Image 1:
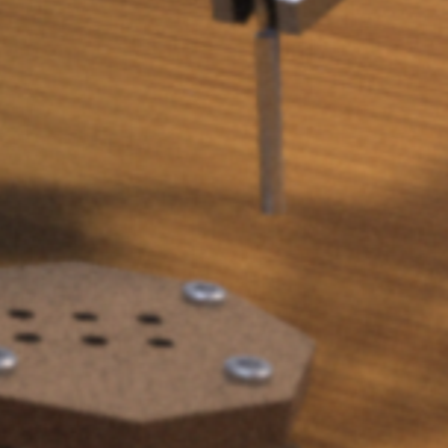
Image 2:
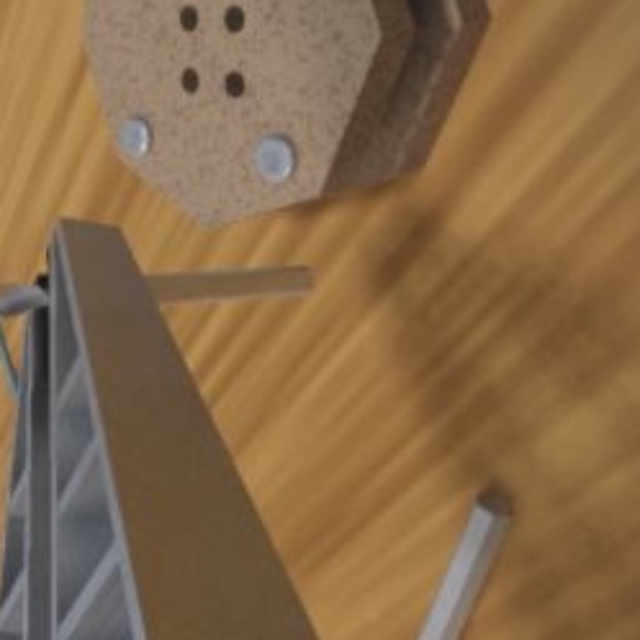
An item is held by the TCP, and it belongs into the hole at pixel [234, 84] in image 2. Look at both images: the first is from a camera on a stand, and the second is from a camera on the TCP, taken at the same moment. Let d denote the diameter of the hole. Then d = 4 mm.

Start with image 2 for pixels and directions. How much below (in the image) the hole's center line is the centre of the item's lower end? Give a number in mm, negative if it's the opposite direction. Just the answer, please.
28

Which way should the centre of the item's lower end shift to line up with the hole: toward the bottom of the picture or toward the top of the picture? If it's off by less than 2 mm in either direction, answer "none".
up

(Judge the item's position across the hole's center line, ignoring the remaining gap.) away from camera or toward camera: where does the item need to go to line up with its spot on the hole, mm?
away from camera, 14 mm

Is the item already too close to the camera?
Yes

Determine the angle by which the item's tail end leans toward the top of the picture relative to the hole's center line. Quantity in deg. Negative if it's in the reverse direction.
9.8
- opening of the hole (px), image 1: x=149, y=319
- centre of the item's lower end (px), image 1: x=273, y=213
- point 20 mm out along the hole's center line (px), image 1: x=164, y=183
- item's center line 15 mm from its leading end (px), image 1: x=269, y=120
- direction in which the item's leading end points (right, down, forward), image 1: [0.05, 0.96, 0.27]
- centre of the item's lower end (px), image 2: x=304, y=280
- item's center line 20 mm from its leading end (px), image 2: x=182, y=288
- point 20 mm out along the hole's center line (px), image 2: x=125, y=102
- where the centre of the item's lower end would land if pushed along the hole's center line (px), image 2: x=356, y=263
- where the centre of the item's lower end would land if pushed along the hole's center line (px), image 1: x=265, y=275

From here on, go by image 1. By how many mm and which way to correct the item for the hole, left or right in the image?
16 mm left

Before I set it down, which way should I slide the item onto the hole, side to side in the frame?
Left
